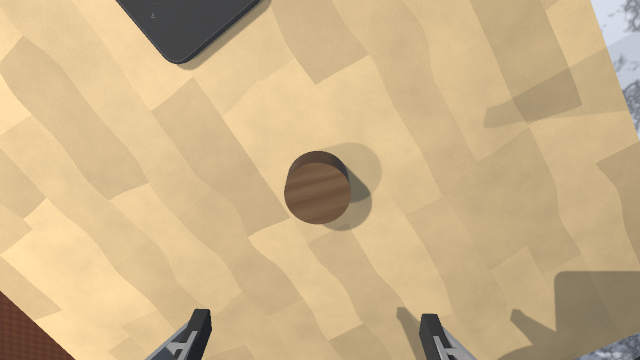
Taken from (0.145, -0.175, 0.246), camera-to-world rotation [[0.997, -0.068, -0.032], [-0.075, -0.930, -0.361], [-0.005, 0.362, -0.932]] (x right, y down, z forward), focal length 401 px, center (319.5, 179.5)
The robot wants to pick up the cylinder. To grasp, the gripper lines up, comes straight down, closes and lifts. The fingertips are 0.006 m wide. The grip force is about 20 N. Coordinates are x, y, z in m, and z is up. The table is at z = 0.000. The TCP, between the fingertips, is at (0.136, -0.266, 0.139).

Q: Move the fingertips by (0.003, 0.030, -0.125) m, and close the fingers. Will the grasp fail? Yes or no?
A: Yes

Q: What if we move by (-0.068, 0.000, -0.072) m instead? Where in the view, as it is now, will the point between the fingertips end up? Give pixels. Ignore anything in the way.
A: (183, 230)

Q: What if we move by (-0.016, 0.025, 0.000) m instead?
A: (257, 259)

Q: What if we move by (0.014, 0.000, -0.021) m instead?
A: (352, 281)

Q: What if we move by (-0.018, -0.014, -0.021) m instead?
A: (272, 315)

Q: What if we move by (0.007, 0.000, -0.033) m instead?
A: (335, 264)
